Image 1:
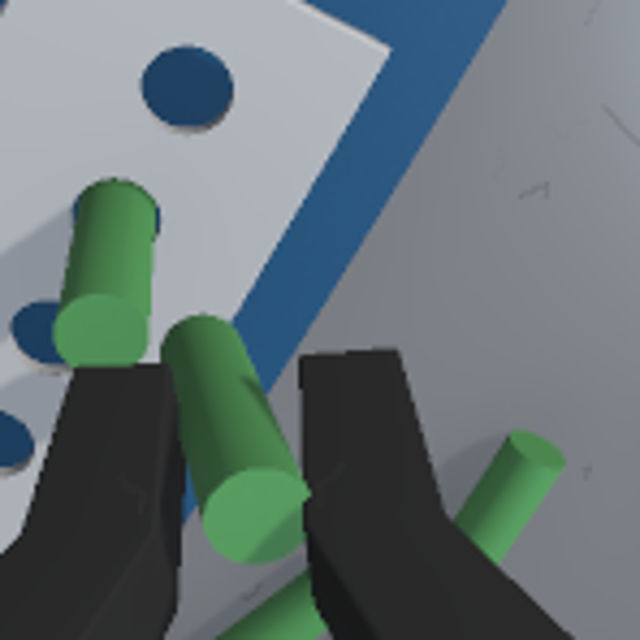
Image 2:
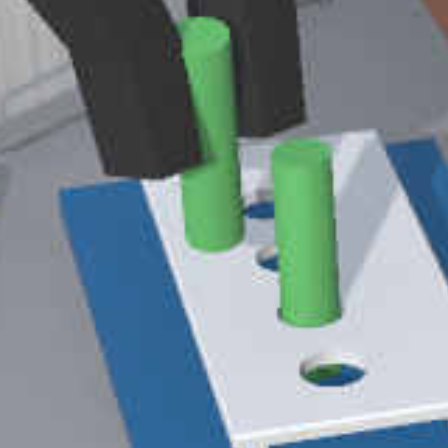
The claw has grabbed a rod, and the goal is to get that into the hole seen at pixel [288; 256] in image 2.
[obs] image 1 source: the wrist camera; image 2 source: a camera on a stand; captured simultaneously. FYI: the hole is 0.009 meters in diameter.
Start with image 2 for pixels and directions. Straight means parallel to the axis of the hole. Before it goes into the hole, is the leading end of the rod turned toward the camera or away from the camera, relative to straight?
away

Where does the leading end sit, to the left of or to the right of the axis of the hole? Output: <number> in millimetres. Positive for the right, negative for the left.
-9.5

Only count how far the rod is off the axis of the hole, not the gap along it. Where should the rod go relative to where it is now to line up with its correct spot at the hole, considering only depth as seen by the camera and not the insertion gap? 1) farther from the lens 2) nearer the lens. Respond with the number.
1

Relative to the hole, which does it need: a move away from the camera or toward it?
away
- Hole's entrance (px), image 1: (51, 338)
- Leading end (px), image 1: (201, 353)
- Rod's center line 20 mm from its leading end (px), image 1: (233, 444)
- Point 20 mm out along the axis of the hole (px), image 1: (30, 445)
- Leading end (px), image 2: (215, 233)
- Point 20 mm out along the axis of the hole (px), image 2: (280, 125)
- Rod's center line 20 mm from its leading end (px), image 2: (205, 112)
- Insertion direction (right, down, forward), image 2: [0.02, 0.87, 0.49]
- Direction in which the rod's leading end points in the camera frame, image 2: [0.01, 0.77, 0.64]
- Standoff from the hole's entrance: 11.5 mm
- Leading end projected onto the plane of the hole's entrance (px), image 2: (221, 309)
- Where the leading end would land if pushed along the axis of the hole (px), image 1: (200, 297)

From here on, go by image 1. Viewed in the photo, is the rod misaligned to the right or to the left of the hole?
Right
